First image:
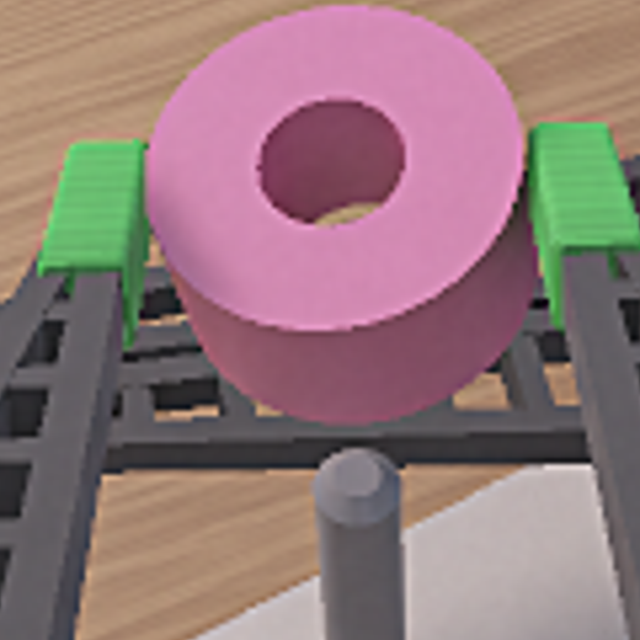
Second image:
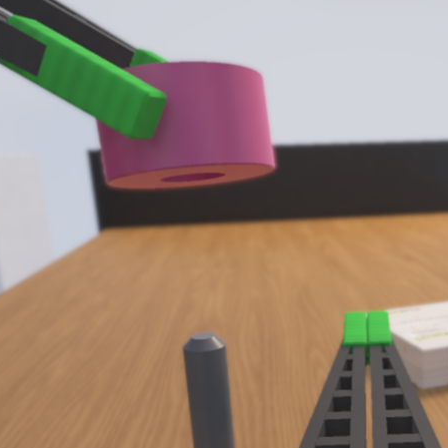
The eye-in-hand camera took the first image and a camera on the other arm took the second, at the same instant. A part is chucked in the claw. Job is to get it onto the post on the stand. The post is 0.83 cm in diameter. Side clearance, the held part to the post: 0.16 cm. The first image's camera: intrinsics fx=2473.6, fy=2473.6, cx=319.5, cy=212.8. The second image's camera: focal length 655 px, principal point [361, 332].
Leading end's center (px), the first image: [360, 265]
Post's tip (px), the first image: [357, 475]
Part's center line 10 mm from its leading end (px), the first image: [342, 201]
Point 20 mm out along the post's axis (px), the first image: [350, 350]
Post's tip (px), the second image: [203, 335]
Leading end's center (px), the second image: [193, 177]
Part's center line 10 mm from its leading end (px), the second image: [184, 119]
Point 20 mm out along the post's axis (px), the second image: [193, 232]
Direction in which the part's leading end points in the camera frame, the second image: [0.11, 0.98, 0.14]
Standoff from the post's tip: 29.9 mm
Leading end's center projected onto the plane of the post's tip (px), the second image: [208, 337]
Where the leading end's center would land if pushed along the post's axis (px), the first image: [368, 461]
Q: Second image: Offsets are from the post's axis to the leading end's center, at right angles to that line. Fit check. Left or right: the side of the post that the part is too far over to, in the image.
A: Right
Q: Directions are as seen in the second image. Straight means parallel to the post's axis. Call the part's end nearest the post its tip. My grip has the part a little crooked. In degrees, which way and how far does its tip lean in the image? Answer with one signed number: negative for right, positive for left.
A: -3°
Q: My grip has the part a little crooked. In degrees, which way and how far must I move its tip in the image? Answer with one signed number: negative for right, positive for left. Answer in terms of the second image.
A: 3°
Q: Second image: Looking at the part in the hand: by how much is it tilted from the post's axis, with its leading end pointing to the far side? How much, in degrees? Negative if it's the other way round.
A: -9
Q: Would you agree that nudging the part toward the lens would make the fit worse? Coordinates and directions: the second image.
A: Yes
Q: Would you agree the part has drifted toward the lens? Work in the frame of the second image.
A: Yes
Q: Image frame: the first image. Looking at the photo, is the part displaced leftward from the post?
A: No
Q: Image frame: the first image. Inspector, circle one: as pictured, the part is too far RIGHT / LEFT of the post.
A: Right
